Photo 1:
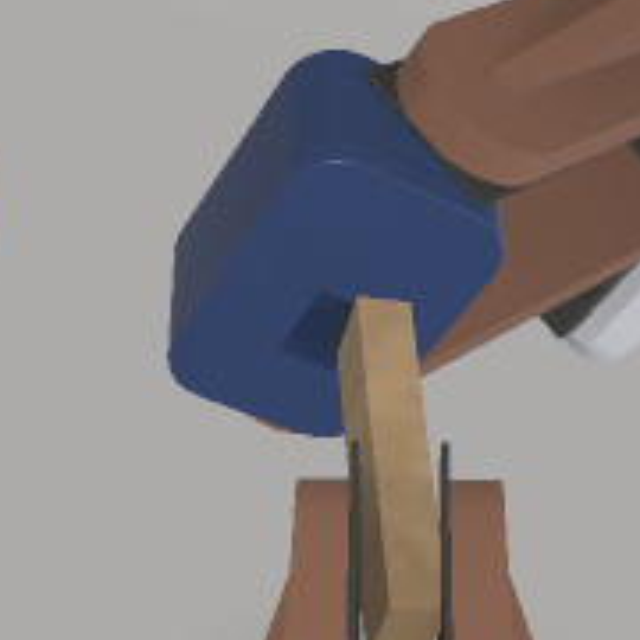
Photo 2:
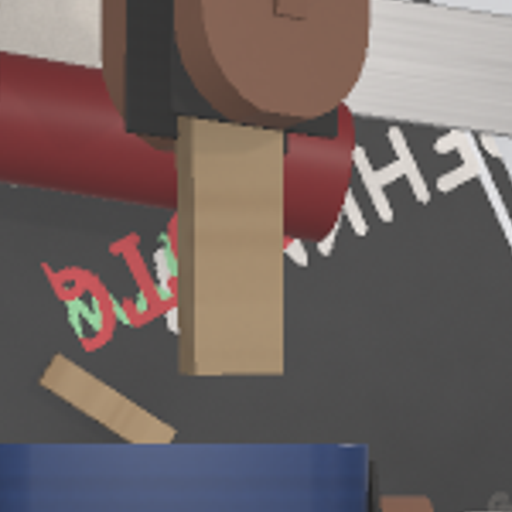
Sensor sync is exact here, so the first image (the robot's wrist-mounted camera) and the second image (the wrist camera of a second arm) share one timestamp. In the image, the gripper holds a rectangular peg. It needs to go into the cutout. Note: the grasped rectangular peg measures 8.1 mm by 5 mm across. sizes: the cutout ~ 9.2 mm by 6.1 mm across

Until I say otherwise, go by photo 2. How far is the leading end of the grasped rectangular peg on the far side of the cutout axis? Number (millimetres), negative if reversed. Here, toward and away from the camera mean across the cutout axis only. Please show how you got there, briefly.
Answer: Photo 2: tip at (230, 373), cutout at (142, 444)
Photo 1: tip at (373, 329), cutout at (327, 331)
Let g be the gap along the axis, d the offset away from photo 2's camera, and s the offset to the right in photo 2
s ≈ 7.9 mm
In photo 2 it looks 6.3 mm out along the axis: 1.0 g - 0.02 d = 6.3
In photo 1 it looks 4.3 mm across the axis (right is positive): -0.87 d + 0.5 s = 4.3
Solving: g = 6.3 mm, d = -0.4 mm
Answer: -0.4
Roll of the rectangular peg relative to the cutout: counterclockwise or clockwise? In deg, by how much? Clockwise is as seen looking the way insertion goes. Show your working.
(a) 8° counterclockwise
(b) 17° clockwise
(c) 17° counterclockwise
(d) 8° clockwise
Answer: Across its tip, its midline runs from (187, 374) to (273, 373)
Matched to the cutout, that would run from (185, 374) to (276, 373)
So it's rolled about 17° counterclockwise
Answer: c
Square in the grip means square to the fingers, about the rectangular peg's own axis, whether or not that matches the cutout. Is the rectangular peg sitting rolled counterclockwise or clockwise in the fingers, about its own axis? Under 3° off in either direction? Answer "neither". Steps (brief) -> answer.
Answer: Across its tip, its midline runs from (187, 374) to (273, 373)
Square in the fingers, that would run from (191, 374) to (268, 372)
So it's rolled about 14° clockwise
Answer: clockwise
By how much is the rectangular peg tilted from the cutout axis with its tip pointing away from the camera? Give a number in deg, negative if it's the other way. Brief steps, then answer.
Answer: Tip at (230, 373)
20 mm back along its center line: (229, 144)
If it were straight, that would be at (231, 146)
The difference has a component of 3.3 px towards the camera
At about 2.13 px/mm, that's 3.3 / 2.13 = 1.5 mm
Its back end leans asin(1.5 / 20) = 4° that way, so its tip points away from the camera
Answer: 4
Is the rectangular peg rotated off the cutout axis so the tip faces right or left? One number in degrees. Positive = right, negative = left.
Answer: 1
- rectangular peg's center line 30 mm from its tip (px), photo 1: (402, 595)
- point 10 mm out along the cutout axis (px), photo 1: (327, 406)
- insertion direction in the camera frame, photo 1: [-0.05, -0.80, 0.60]
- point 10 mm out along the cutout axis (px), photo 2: (142, 332)
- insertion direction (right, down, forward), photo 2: [0.00, 1.00, 0.07]
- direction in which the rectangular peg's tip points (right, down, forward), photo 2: [0.01, 0.99, 0.15]
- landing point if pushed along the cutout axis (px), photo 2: (230, 444)
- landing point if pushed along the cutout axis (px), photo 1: (371, 281)
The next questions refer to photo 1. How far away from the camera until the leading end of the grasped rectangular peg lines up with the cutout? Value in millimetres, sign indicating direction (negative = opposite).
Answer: 6.6
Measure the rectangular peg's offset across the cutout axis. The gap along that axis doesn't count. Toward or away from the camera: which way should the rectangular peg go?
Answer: Away from the camera
